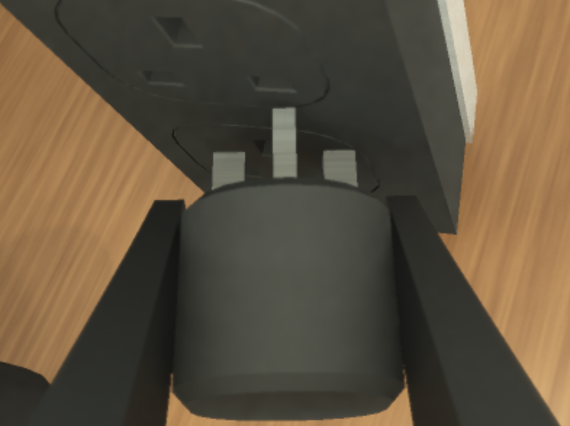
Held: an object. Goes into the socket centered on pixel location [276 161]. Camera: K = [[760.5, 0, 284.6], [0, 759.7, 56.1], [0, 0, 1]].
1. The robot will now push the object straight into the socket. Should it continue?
Not yet. Swing the object's back end 12° left and 5° away from the camera, pivoting on its tip. Roll it 16° counterclockwise, as seen from its back end. Move the object 25 mm away from the camera. Then slide it straight in.
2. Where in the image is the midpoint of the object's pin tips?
(283, 133)
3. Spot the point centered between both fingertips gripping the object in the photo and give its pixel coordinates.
(285, 215)
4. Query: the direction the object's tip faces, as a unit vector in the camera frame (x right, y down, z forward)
[-0.02, -0.86, 0.52]
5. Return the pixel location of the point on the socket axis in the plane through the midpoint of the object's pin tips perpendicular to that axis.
(274, 172)
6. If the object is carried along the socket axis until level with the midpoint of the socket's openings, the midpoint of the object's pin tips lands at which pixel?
(286, 121)
